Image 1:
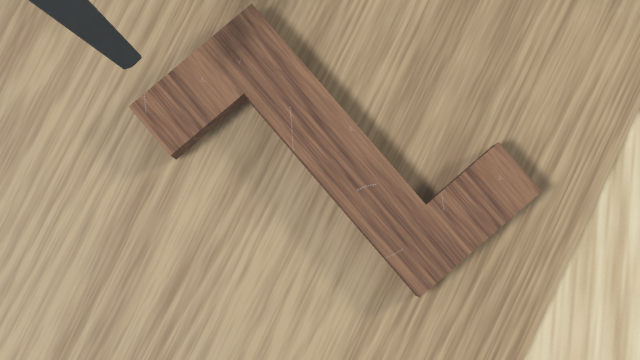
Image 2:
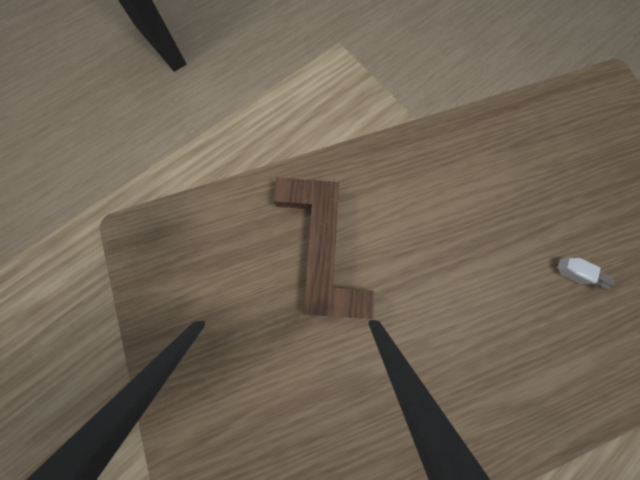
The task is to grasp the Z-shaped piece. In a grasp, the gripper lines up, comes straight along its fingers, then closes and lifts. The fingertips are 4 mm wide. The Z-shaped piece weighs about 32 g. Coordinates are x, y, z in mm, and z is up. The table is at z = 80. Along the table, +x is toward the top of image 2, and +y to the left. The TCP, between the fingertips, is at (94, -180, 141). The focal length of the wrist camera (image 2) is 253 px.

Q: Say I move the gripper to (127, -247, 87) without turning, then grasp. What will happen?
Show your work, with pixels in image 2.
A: Open fingertips: (317, 272) and (431, 272)
Their height above the table: 7 mm
Way in: a finger hits the Z-shaped piece at (313, 277).
Answer: A finger hits the Z-shaped piece on the way in.

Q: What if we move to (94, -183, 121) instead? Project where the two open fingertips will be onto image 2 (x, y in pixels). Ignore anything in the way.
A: (220, 319) and (364, 319)

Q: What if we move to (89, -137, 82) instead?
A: (178, 321) and (299, 320)

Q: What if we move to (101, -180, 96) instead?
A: (229, 305) and (355, 305)

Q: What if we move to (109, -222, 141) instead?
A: (278, 296) and (435, 296)

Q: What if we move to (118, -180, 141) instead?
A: (208, 281) and (367, 281)

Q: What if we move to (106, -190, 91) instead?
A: (244, 299) and (365, 299)

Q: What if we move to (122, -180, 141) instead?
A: (209, 274) and (366, 275)
